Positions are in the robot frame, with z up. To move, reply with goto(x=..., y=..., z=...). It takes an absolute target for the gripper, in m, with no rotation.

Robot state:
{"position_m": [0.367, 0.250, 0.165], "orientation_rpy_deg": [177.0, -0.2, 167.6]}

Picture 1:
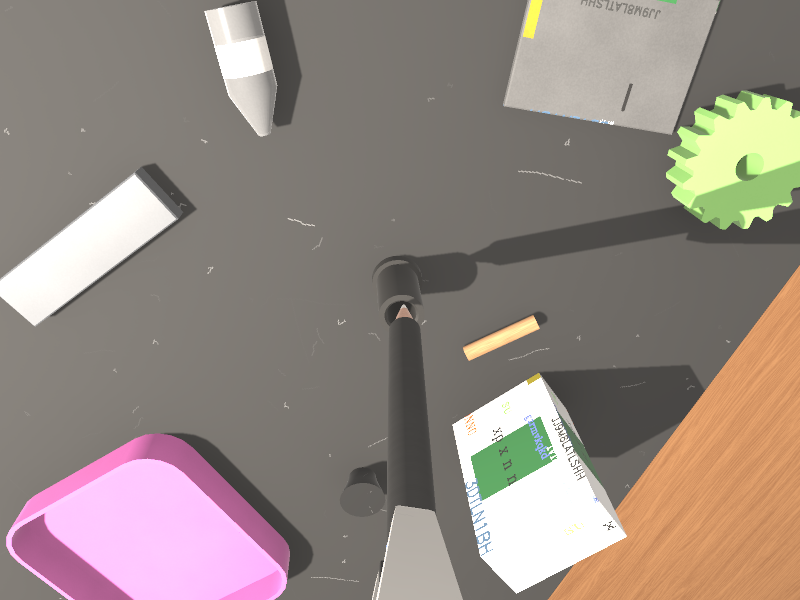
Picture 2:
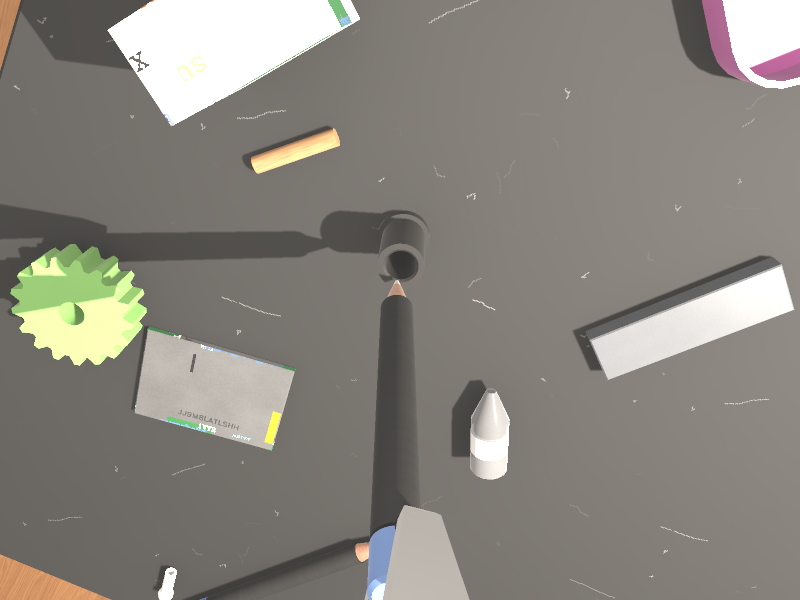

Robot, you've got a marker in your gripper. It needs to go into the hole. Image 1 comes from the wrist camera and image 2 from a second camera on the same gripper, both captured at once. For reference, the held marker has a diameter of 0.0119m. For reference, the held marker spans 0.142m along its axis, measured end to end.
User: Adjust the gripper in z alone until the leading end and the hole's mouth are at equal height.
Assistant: goto(x=0.367, y=0.250, z=0.163)

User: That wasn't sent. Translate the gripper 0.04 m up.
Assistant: goto(x=0.367, y=0.250, z=0.205)

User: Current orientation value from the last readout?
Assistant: [177.0, -0.2, 167.6]
